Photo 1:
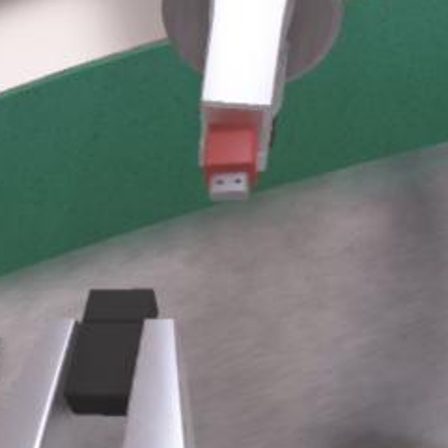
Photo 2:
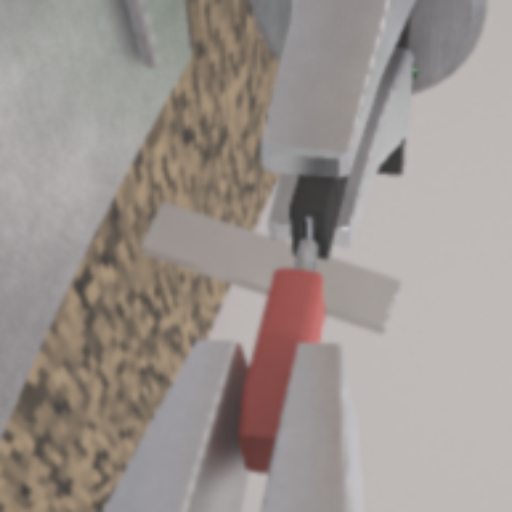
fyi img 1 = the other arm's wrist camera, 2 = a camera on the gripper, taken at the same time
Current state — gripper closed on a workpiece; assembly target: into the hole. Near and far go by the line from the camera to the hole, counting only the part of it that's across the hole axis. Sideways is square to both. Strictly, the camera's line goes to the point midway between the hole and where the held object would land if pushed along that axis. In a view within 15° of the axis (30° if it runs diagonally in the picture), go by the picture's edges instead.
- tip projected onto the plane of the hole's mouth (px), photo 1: (219, 280)
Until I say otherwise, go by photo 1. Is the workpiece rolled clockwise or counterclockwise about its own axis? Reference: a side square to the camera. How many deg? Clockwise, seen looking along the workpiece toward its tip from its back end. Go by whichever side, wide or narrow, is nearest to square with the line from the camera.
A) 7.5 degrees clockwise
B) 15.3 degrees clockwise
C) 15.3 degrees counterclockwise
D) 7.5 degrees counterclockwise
A
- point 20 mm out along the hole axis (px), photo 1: (141, 228)
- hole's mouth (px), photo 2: (309, 234)
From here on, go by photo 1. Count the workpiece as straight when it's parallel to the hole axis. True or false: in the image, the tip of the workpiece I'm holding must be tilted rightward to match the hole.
False
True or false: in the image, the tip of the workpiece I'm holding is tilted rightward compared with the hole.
True
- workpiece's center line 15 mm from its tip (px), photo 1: (231, 154)
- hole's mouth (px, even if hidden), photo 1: (124, 299)
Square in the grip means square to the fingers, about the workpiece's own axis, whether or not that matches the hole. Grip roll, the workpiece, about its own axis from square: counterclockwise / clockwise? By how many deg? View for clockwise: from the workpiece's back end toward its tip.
7.7 degrees clockwise
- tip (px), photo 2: (309, 257)
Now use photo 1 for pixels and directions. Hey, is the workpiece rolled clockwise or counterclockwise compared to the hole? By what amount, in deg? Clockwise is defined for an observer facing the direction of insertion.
1.7 degrees clockwise
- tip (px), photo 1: (228, 196)
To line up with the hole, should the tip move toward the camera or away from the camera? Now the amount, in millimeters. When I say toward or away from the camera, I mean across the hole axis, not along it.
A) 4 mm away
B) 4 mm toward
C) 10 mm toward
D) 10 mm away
D
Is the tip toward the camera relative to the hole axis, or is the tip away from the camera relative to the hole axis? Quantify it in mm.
10 mm toward
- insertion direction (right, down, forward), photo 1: [0.00, 0.78, -0.63]
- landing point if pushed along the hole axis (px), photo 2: (336, 155)
